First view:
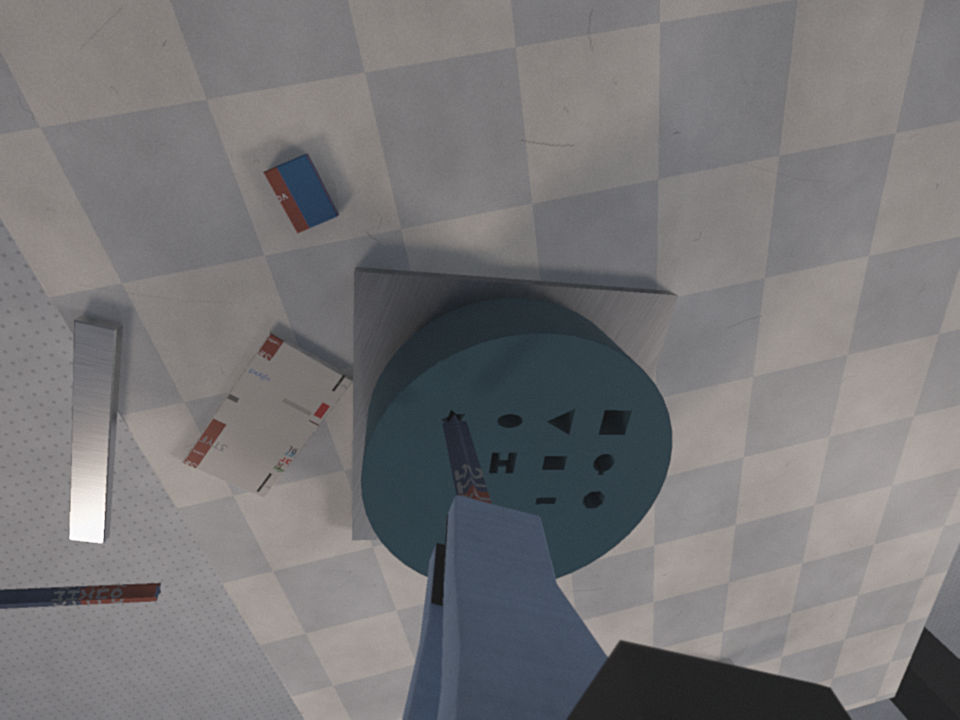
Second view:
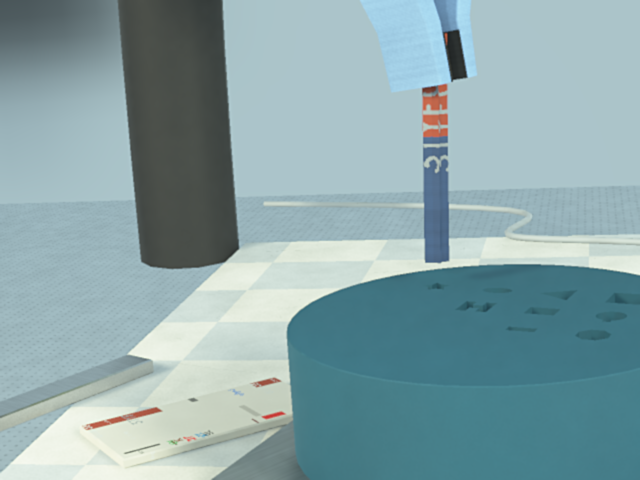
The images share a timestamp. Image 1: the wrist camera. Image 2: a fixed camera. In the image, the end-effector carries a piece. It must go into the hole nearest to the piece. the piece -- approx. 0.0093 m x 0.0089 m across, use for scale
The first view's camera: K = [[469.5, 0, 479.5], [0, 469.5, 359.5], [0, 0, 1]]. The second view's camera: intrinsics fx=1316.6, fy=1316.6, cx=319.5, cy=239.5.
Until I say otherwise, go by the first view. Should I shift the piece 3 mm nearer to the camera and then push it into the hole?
Not yet. That move goes the wrong way. Swing the piece's tail end 5.4° further from the camera, pivoting on its tip. Twist it 11.9° anticlockwise, as seen from its tail end. Move the piece 3 mm further from the camera. Then push it straight in.

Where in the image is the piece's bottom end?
(454, 425)

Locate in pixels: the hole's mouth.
(453, 420)

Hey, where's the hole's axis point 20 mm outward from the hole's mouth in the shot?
(459, 450)

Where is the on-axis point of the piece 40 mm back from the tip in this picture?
(469, 488)

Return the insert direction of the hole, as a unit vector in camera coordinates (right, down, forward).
[-0.16, -0.43, 0.89]

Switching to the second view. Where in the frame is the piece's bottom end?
(435, 261)

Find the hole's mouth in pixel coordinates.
(436, 286)

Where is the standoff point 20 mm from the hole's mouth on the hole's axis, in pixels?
(433, 232)

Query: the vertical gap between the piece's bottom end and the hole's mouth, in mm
8 mm

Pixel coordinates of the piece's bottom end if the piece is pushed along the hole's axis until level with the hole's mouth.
(436, 284)

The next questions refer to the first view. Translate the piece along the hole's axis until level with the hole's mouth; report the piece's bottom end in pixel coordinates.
(452, 414)

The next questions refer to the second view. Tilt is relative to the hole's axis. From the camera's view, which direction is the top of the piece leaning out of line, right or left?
Right

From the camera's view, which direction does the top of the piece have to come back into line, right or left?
Left
